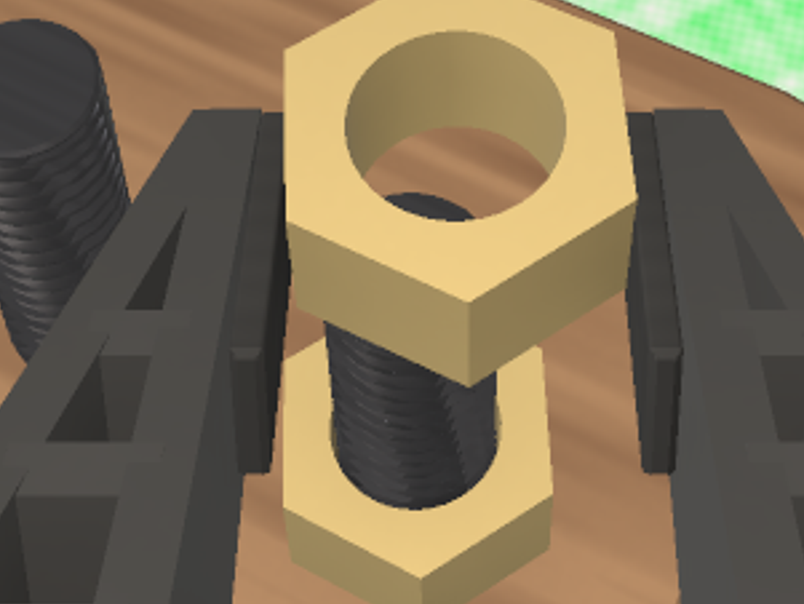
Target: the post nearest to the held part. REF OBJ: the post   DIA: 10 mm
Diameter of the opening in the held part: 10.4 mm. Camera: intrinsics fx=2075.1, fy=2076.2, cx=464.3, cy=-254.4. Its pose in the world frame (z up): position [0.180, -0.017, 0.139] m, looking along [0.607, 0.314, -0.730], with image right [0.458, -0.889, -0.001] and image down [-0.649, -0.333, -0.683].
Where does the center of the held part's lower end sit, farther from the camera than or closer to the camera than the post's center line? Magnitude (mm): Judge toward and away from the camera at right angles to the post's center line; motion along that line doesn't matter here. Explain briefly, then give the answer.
Lower end at (456, 215), post at (409, 267)
Gap along the axis ≈ 9.2 mm
Pushed straight on, it lands at (457, 305)
Its miss has a component of 39.4 px closer to the camera
Scale that way ≈ 16.95 px/mm
Offset = 39.4 / 16.95 = 2.3 mm
Final answer: 2.3 mm closer
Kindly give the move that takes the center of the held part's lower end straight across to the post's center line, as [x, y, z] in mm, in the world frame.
[0.8, 3.4, 0.0]
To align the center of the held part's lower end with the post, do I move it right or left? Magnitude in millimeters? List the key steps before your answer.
Lower end at (456, 215), post at (409, 267)
Gap along the axis ≈ 9.2 mm
Pushed straight on, it lands at (457, 305)
Its miss has a component of 47.5 px right
Scale that way ≈ 18.66 px/mm
Offset = 47.5 / 18.66 = 2.5 mm
Final answer: 2.5 mm left
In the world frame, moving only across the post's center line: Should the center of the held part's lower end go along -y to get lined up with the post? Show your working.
Move right ≈ -2.5 mm, along [0.49, -0.87, 0.00]
Move farther from the camera ≈ 2.3 mm, along [0.87, 0.49, 0.00]
y: -2.5 × -0.87 + 2.3 × 0.49 = 3.3 mm
Final answer: no
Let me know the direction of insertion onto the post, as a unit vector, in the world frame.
[0.00, 0.00, -1.00]
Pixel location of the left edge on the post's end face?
(320, 270)
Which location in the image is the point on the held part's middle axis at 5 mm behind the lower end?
(456, 162)
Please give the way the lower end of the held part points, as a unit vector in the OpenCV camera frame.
[0.00, 0.68, 0.73]
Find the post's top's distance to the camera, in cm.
11.5 cm
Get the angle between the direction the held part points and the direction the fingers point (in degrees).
71
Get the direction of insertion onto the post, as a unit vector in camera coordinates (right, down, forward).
[0.00, 0.68, 0.73]
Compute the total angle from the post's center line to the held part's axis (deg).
0
